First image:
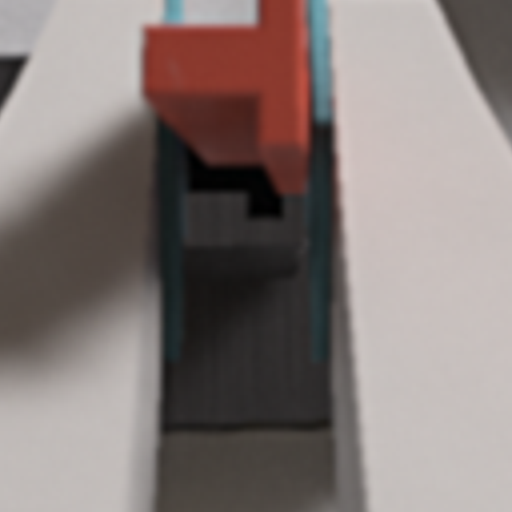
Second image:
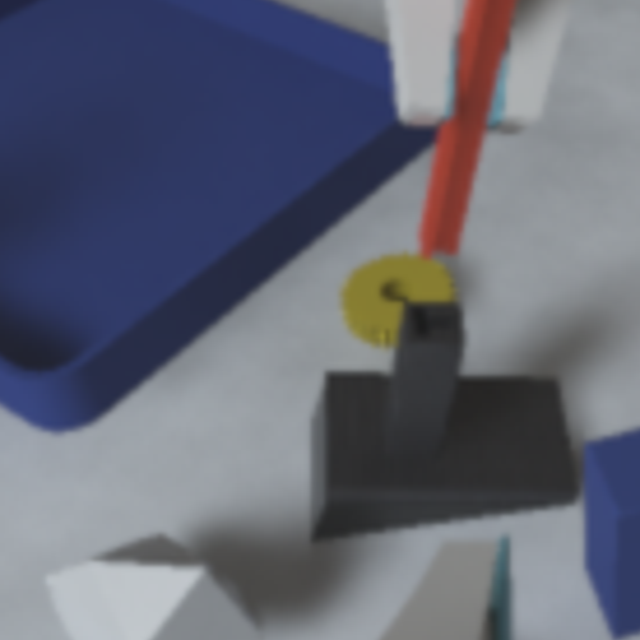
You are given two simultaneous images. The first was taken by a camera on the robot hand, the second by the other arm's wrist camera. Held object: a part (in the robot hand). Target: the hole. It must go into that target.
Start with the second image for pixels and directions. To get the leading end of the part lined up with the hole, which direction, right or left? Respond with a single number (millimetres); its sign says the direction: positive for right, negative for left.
2.4

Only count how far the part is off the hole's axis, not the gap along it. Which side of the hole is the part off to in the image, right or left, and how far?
Left, 2.4 mm

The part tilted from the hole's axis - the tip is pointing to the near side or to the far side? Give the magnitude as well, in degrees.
5° to the near side

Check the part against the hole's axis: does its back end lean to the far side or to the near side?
far side

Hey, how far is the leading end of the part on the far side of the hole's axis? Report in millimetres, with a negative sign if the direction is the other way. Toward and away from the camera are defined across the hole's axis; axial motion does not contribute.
0.2

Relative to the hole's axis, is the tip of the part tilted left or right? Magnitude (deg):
1° left

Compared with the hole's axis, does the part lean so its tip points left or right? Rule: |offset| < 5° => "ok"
ok
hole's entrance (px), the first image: (232, 166)
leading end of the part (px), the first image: (259, 141)
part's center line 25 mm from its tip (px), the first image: (251, 124)
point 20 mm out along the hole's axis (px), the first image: (231, 135)
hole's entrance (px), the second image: (434, 322)
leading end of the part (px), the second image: (437, 249)
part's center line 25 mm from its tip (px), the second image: (459, 149)
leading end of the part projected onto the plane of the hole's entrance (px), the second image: (423, 319)
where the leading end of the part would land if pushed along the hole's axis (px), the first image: (258, 173)
